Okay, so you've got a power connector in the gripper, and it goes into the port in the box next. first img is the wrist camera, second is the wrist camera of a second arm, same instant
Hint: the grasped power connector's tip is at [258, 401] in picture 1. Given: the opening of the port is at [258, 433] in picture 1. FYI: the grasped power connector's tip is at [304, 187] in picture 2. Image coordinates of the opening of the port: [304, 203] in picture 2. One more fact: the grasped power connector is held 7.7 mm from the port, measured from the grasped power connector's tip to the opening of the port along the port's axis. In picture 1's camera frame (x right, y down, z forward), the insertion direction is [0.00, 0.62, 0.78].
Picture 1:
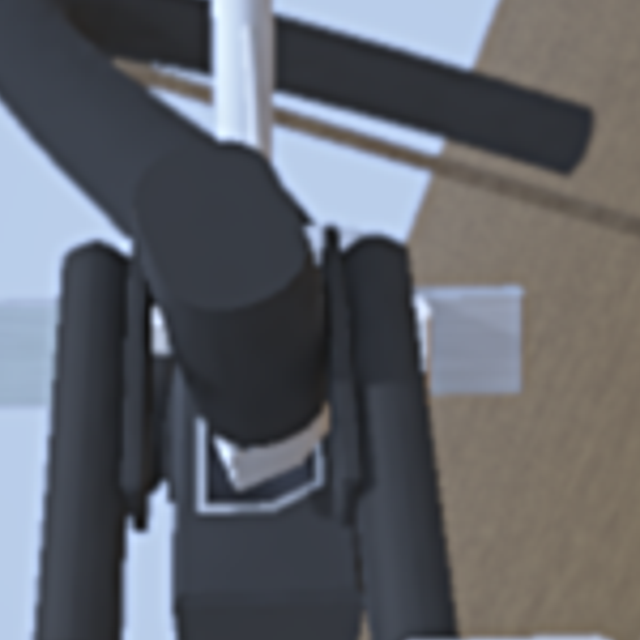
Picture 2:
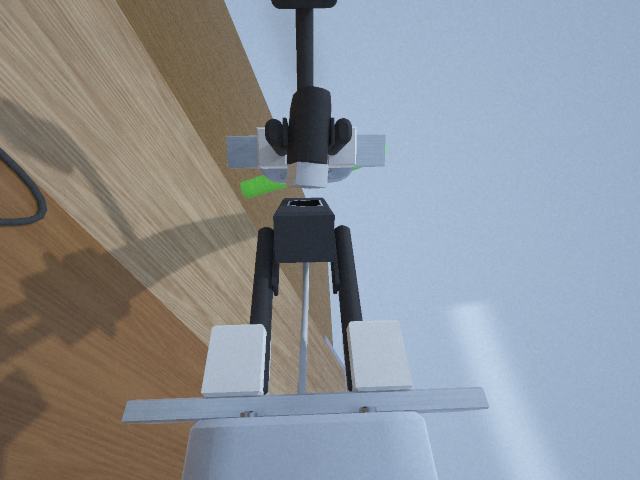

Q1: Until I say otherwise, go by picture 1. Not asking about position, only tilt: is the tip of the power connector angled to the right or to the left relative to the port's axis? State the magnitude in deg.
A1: Right, 5°
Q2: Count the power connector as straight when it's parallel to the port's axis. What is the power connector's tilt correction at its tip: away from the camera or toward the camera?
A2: The tip needs 8° toward the camera.
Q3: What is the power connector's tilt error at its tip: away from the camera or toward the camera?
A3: The tip is off by 8° away from the camera.
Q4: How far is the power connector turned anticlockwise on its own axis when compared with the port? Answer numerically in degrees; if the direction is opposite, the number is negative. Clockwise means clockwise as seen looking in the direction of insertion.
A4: 20
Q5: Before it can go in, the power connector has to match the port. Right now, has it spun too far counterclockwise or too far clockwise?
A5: counterclockwise
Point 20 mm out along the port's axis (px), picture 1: [258, 346]
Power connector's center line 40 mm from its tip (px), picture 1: [221, 229]
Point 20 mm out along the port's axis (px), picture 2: [303, 160]
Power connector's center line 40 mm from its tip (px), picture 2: [310, 99]
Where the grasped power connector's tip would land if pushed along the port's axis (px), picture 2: [304, 203]
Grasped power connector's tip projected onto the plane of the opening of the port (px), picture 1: [258, 432]
